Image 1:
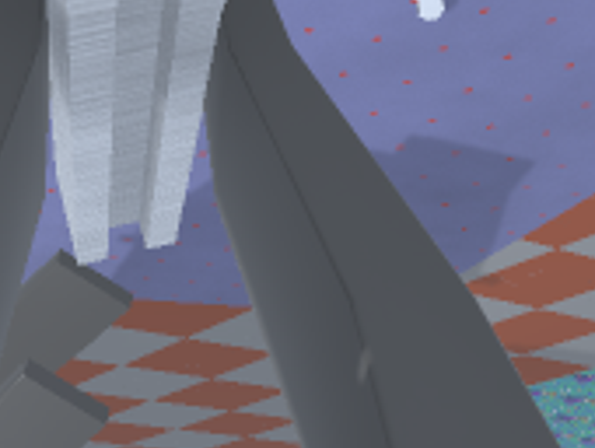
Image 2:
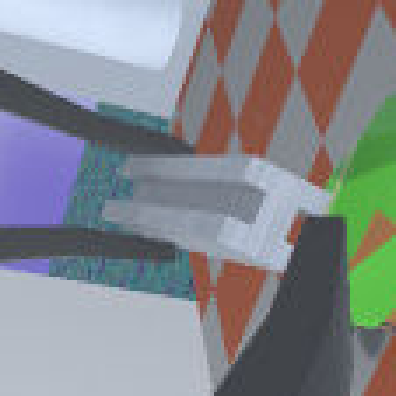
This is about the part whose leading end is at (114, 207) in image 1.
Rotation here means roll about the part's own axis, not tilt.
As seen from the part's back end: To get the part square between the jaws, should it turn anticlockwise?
No
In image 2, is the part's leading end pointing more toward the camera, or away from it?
Toward
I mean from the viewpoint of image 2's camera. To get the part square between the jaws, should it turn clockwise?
No
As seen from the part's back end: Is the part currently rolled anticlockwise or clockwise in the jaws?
Anticlockwise
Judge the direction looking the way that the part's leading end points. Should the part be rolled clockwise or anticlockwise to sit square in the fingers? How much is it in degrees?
13.6 degrees clockwise
